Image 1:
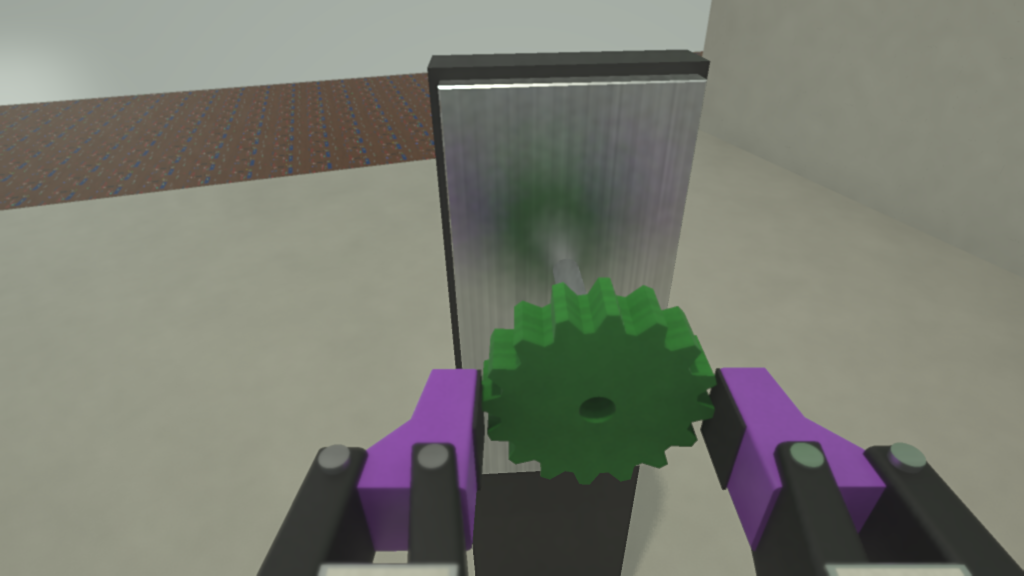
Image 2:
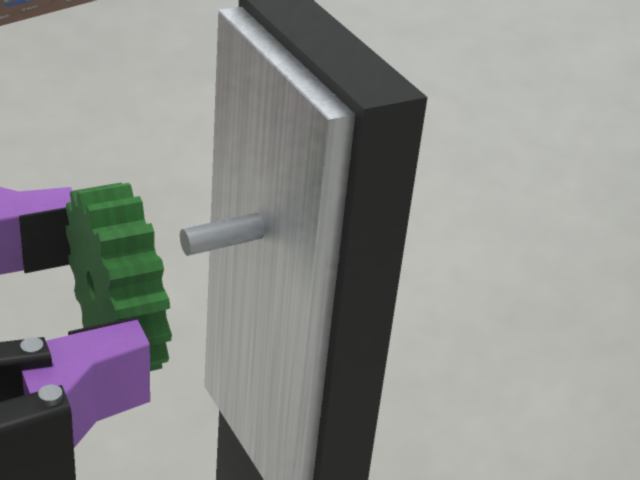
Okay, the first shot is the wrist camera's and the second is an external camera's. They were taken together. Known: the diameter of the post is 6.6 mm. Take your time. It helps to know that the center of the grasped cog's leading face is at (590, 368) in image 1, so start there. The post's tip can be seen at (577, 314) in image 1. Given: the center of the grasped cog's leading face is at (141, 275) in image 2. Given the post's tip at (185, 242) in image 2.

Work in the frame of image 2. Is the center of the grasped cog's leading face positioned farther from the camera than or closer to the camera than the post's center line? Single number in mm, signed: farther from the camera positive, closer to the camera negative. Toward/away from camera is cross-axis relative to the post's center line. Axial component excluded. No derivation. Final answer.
2.6

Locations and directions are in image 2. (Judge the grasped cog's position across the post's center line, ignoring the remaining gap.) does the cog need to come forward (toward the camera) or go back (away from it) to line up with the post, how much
forward, 2.6 mm
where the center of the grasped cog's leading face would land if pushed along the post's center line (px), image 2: (186, 264)
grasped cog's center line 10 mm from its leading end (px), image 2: (99, 283)
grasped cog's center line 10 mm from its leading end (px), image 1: (596, 402)

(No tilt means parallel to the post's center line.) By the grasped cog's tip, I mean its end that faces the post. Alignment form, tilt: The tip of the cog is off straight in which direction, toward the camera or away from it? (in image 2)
The tip is off straight by 3° toward the camera.
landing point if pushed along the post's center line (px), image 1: (581, 334)
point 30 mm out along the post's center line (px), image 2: (61, 270)

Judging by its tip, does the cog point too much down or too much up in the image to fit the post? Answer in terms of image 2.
down

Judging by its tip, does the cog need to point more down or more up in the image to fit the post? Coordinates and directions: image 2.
up
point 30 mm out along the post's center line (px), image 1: (604, 412)
